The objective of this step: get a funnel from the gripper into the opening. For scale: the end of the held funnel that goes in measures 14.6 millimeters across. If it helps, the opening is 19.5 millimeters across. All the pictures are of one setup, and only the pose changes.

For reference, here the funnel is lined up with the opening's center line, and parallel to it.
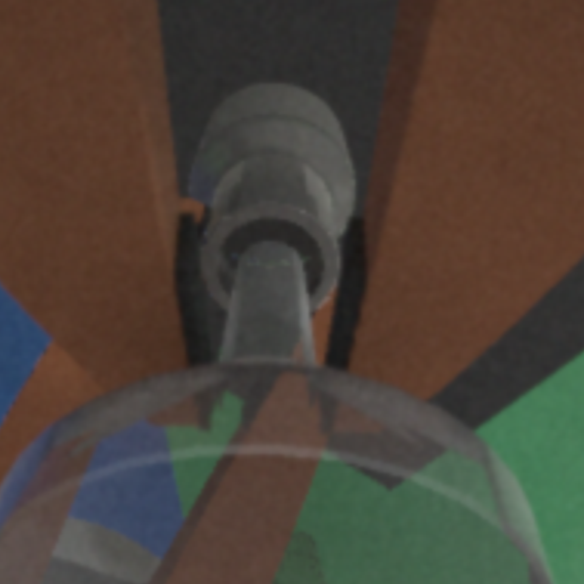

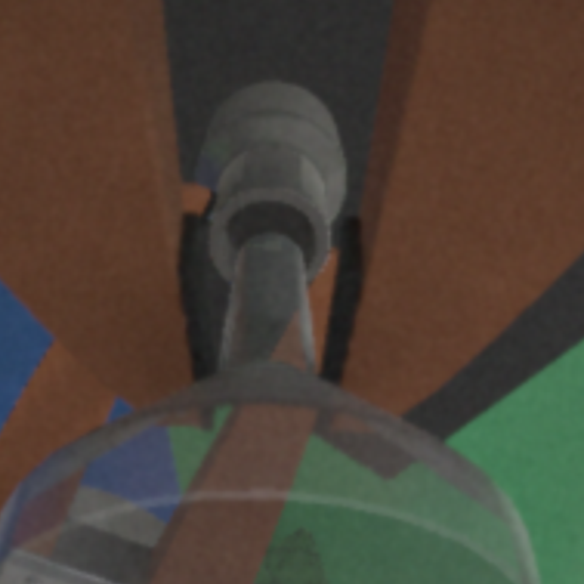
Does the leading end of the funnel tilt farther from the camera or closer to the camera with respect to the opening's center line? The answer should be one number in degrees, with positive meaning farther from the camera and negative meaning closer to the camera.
-3
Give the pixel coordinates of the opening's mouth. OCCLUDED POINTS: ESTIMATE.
(269, 244)
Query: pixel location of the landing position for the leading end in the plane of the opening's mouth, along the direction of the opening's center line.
(271, 220)
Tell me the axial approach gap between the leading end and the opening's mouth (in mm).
20

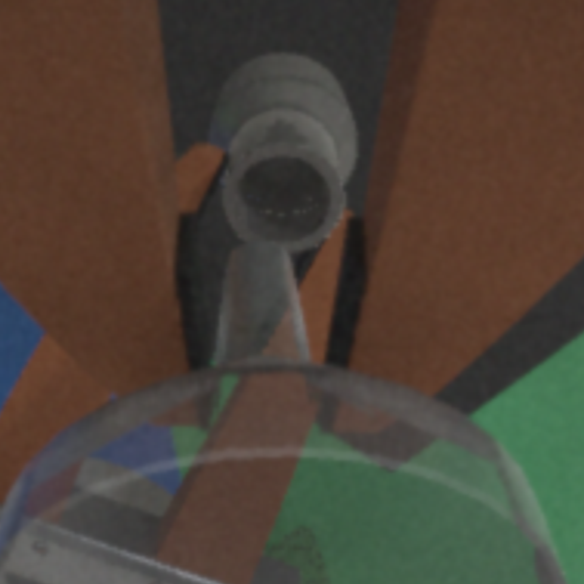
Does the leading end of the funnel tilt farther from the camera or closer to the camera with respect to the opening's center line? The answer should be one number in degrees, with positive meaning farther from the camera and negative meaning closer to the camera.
0
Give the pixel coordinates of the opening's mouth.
(283, 200)
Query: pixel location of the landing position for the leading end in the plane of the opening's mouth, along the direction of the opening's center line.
(262, 217)
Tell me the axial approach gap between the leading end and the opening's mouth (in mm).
25

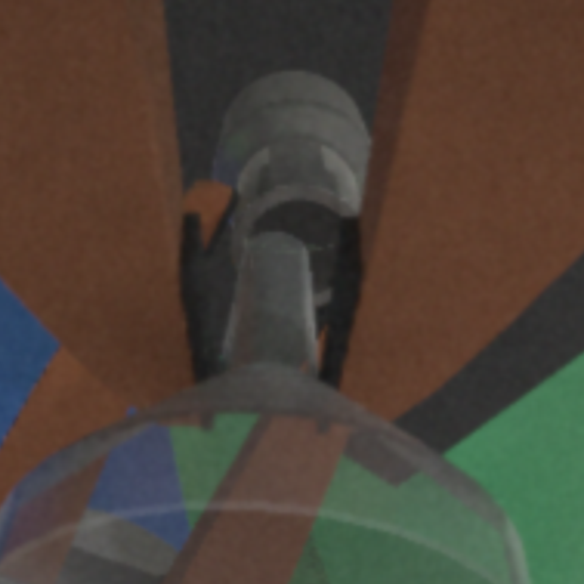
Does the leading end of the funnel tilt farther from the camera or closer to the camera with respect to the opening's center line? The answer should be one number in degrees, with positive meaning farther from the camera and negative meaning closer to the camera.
-4
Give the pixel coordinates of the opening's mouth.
(299, 249)
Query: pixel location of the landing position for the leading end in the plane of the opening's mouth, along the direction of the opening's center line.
(275, 254)
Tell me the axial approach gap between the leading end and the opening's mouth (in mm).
3
